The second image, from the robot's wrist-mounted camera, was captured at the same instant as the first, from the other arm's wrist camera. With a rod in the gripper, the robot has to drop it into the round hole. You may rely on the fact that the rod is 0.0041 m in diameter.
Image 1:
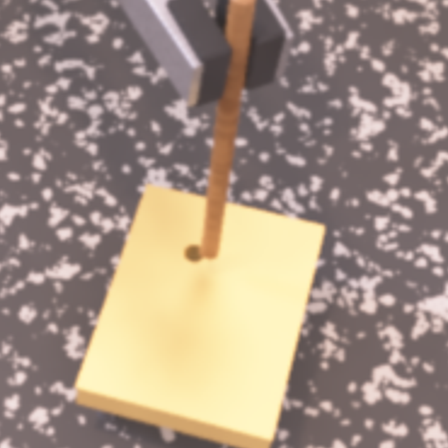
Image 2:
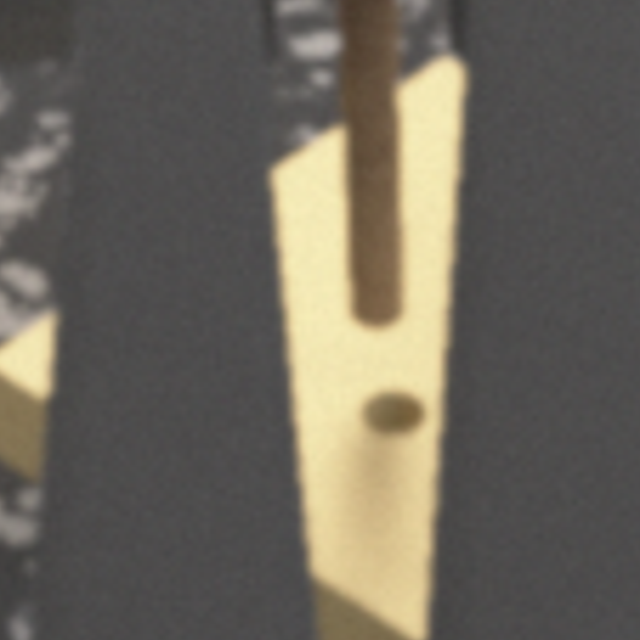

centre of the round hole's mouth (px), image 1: (194, 253)
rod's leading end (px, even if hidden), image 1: (209, 253)
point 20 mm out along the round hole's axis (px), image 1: (201, 197)
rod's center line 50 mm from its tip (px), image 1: (232, 75)
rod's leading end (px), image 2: (377, 315)
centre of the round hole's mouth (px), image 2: (393, 412)
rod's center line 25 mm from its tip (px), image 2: (368, 15)
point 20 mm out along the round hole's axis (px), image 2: (397, 160)
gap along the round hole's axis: 4.8 mm
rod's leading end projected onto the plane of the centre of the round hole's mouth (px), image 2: (376, 373)
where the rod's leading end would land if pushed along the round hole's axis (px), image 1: (207, 266)
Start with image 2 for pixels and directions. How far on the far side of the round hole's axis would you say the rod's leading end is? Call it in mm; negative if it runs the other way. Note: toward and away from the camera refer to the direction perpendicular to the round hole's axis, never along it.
4.1
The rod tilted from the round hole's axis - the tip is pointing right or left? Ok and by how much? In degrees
right, 2°
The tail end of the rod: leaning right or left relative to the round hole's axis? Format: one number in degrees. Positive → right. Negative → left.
-2
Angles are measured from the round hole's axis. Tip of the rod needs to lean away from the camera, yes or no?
No
